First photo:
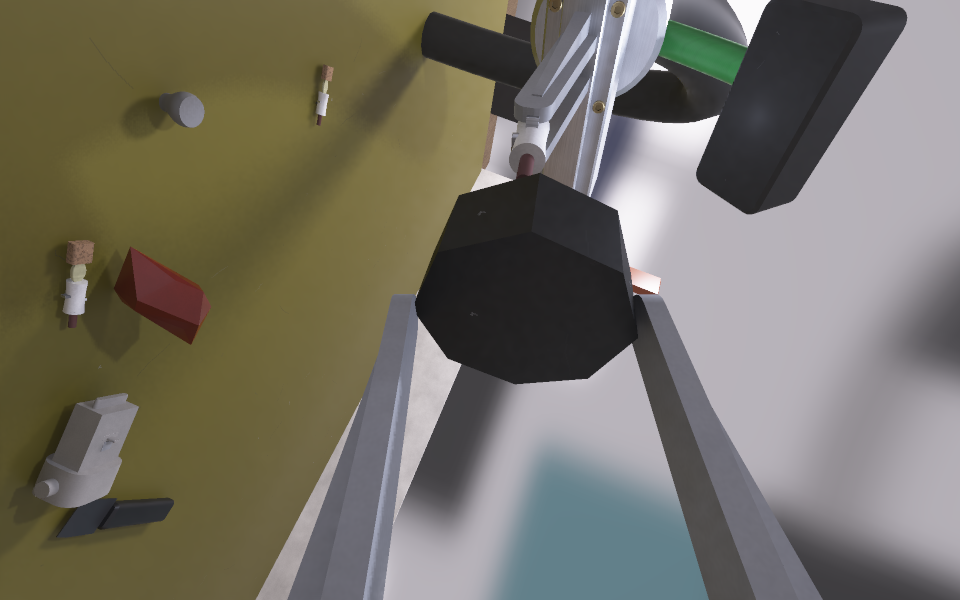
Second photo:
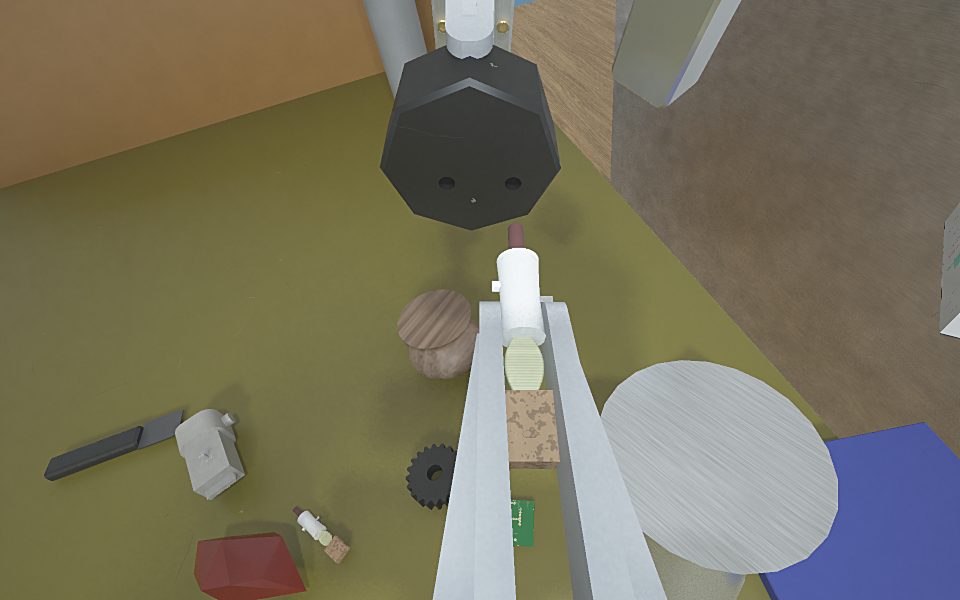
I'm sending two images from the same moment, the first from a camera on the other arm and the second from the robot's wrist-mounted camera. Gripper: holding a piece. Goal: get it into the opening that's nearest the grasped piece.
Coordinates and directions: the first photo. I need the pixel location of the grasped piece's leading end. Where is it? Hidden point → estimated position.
[523, 181]
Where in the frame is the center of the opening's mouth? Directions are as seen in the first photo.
[515, 218]
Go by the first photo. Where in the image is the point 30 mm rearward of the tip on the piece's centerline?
[533, 127]
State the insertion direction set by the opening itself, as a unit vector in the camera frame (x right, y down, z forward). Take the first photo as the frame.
[-0.17, 0.71, -0.68]
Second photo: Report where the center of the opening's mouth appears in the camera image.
[513, 183]
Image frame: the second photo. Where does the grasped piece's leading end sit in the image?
[515, 227]
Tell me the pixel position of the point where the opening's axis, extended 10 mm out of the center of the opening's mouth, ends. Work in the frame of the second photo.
[514, 211]
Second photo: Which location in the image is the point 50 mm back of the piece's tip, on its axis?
[528, 439]
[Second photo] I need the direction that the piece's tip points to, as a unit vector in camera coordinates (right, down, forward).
[0.00, -0.83, 0.55]
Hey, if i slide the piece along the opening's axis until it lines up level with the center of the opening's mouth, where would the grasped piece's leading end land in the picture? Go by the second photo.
[512, 183]
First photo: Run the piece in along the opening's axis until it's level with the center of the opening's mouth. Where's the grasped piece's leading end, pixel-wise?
[515, 219]
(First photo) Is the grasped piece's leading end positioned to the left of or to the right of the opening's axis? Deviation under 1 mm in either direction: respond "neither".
neither
